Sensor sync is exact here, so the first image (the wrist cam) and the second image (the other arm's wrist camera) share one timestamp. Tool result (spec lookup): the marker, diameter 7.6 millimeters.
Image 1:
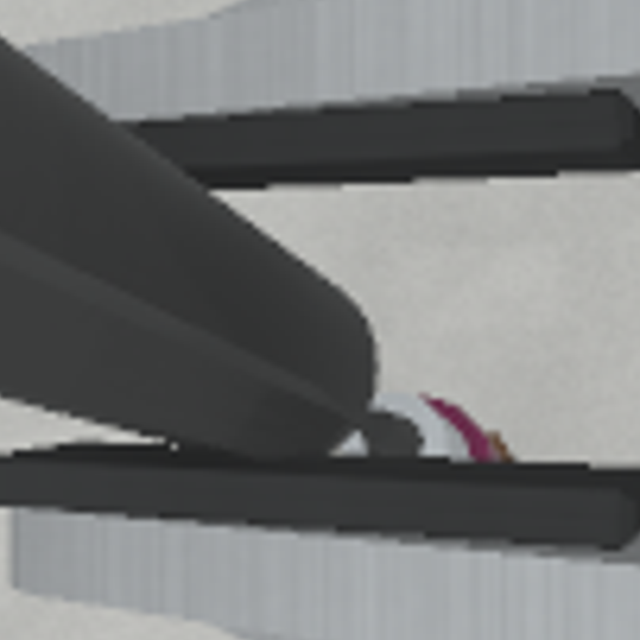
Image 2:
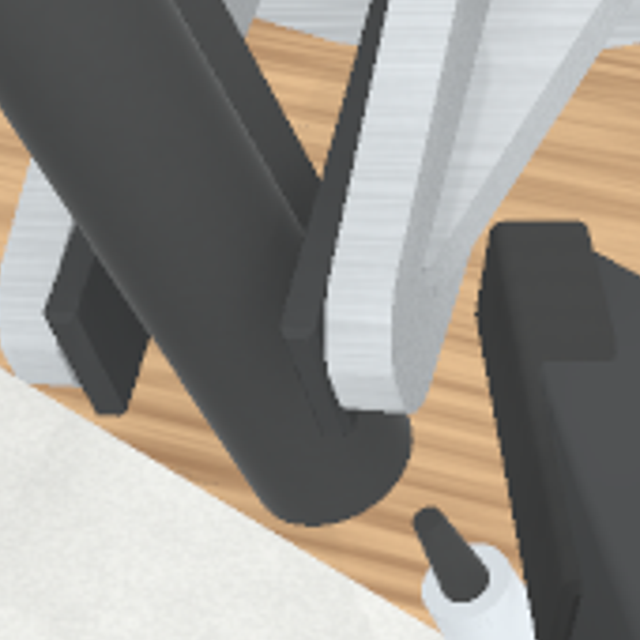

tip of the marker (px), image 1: (375, 425)
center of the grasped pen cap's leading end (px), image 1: (278, 368)
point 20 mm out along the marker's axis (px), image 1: (310, 364)
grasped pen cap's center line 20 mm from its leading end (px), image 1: (158, 310)
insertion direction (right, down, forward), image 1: [0.41, 0.24, 0.88]
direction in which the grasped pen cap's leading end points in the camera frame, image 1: [0.46, 0.18, 0.87]
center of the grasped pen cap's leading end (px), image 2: (333, 457)
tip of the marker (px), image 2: (427, 519)
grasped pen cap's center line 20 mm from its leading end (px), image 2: (216, 267)
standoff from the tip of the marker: 11.7 mm
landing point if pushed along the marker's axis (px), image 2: (399, 561)
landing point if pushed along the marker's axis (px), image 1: (319, 403)

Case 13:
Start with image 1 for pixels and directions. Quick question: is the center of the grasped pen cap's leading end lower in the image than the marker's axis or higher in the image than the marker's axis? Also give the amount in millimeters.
1.7 mm higher

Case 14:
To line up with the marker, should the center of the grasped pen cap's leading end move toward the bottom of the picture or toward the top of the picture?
down

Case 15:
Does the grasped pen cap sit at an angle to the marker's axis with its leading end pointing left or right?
right

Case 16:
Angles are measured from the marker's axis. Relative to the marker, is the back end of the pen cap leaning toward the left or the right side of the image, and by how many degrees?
Toward the left side, 3 degrees

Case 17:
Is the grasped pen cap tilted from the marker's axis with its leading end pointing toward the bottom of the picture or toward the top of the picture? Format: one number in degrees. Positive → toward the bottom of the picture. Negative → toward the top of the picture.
-3

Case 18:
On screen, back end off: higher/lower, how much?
Lower, 3°

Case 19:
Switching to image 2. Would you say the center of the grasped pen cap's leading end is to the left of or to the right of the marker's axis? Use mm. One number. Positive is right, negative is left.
-3.2

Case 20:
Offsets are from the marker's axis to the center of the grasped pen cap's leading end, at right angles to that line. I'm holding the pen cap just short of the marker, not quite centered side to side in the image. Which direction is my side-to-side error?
Leftward.
